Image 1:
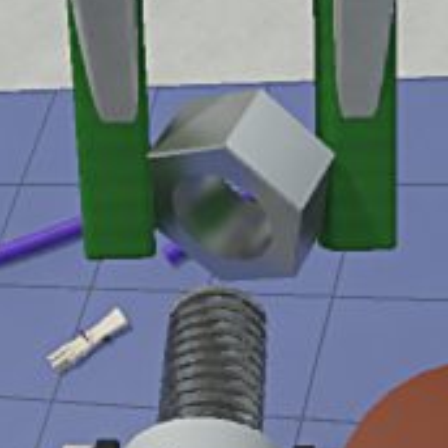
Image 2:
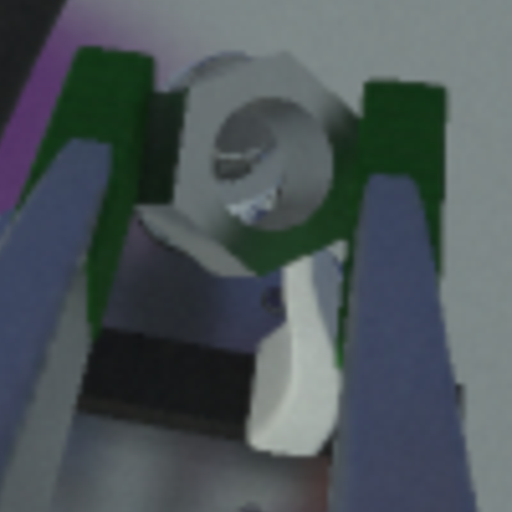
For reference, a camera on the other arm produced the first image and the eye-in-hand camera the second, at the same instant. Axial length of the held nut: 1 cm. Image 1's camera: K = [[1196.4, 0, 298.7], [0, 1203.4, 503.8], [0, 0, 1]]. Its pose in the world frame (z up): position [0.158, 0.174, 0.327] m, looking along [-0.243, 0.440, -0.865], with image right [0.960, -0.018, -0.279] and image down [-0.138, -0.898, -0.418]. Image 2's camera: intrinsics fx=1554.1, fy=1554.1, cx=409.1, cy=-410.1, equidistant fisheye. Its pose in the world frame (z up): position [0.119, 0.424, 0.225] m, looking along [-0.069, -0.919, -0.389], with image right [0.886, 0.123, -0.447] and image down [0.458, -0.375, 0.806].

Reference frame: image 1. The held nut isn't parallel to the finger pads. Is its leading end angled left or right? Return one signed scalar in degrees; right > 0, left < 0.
-30
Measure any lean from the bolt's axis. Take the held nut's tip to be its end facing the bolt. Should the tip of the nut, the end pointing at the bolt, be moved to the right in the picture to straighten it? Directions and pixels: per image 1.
Yes
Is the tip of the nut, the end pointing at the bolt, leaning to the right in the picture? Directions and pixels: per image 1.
No
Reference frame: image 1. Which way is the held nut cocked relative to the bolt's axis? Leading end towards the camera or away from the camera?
Away
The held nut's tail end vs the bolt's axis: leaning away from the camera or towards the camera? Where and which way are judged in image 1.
Towards
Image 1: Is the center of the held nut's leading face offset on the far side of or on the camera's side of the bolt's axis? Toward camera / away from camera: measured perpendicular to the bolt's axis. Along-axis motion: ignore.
Camera's side
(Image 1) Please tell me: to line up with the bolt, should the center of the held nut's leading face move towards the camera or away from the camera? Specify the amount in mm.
Away, 8.0 mm
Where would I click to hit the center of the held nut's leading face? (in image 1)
(221, 219)
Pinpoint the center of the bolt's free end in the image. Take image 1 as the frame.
(218, 317)
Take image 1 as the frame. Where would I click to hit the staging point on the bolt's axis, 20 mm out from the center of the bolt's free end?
(227, 200)
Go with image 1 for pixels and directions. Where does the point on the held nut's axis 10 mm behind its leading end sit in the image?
(256, 164)
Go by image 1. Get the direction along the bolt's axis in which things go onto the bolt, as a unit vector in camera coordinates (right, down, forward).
[-0.02, 0.83, -0.55]
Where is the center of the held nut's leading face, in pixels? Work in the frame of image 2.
(227, 166)
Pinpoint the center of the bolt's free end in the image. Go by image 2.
(233, 104)
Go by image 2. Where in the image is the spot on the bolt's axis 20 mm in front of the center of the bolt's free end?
(249, 68)
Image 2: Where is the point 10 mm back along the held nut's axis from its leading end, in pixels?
(272, 163)
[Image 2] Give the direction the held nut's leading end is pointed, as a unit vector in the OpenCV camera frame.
[-0.53, 0.35, 0.78]
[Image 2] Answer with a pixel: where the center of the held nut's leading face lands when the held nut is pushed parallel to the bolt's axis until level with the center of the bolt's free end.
(221, 176)
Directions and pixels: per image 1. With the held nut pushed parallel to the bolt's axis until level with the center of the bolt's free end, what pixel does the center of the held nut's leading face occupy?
(217, 269)
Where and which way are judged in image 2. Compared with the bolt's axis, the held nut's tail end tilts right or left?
Right
